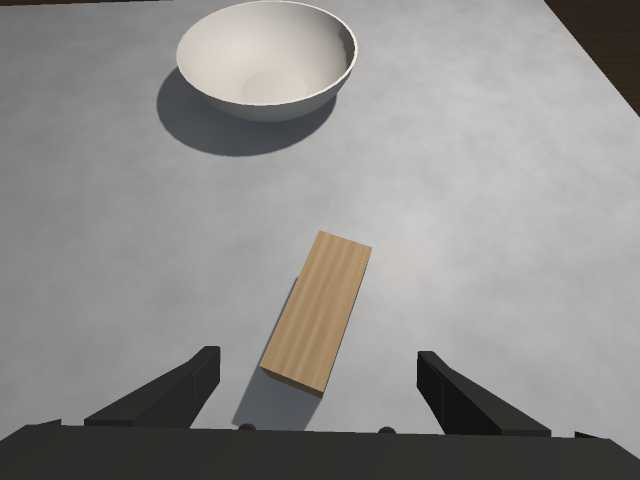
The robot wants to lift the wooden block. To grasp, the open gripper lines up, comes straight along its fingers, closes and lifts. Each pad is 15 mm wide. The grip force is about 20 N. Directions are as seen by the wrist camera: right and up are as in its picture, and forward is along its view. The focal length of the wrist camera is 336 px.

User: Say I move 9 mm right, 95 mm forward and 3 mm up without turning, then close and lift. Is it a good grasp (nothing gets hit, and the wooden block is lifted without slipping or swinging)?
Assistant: Yes.

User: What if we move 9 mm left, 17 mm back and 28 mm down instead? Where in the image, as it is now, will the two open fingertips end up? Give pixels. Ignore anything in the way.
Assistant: (187, 444) and (406, 450)

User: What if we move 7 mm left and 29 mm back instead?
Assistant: (179, 392) and (419, 398)

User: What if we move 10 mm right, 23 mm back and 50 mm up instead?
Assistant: (228, 262) and (457, 267)

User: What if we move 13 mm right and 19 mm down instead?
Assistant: (247, 404) and (444, 408)

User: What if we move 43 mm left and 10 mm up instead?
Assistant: (128, 343) and (324, 347)

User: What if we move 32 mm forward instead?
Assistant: (236, 344) and (400, 347)

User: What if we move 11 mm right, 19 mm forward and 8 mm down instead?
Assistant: (251, 367) and (427, 371)

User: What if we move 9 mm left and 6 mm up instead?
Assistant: (200, 351) and (397, 356)
